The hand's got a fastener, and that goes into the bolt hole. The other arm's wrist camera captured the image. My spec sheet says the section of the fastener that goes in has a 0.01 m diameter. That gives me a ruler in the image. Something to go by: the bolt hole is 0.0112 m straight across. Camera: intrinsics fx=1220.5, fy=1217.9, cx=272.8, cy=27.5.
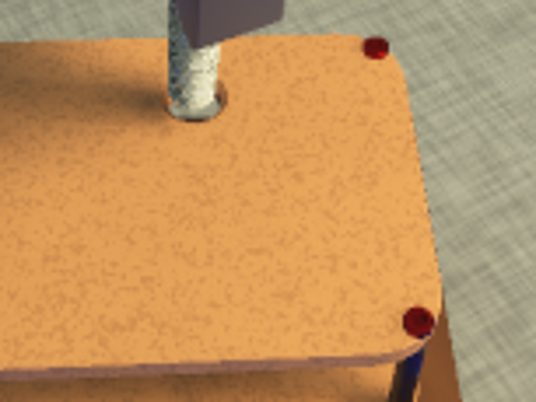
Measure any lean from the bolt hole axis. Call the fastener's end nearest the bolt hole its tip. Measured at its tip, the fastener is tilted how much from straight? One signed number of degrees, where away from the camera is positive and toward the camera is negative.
+8.0°
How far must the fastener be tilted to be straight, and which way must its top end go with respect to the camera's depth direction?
8.0 degrees, top end away from the camera
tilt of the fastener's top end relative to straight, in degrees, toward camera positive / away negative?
+8.0°
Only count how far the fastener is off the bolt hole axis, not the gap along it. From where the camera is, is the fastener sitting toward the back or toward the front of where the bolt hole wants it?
front
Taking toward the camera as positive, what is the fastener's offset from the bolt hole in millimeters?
5 mm
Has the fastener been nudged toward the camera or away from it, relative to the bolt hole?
Toward it
